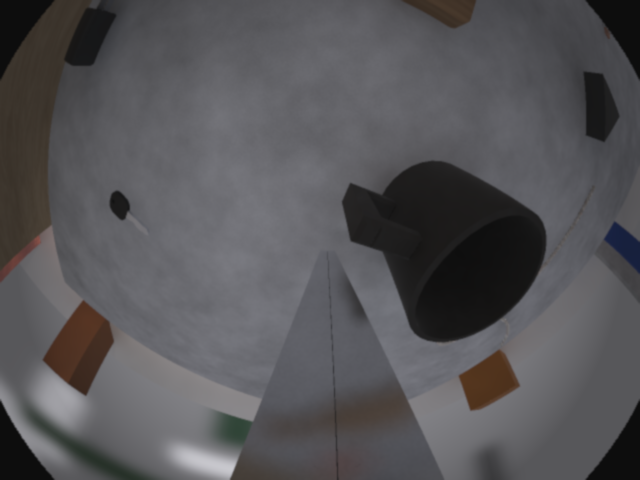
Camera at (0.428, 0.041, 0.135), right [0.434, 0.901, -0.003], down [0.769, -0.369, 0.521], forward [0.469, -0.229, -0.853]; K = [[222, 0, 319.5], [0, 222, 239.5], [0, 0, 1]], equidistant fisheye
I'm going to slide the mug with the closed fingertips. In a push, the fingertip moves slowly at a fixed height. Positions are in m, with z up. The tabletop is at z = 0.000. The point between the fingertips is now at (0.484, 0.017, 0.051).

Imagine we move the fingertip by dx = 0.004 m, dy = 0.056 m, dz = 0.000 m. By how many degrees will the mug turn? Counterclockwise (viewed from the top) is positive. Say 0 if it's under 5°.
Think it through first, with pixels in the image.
The push goes from (327, 256) to (440, 219).
In the image, it goes mostly right.
The center of mass is at (443, 237). Projected to the push's height, it's at (458, 256).
The push's line passes above the center of mass.
Pushing right, above the center of mass, turns it clockwise.
Answer: -26

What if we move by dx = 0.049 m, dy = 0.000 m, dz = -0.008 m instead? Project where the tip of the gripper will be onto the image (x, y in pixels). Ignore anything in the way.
(359, 306)

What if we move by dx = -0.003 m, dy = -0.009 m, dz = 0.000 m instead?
(306, 259)

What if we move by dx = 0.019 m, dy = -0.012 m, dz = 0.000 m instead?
(321, 290)

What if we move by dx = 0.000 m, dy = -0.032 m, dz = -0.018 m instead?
(276, 257)
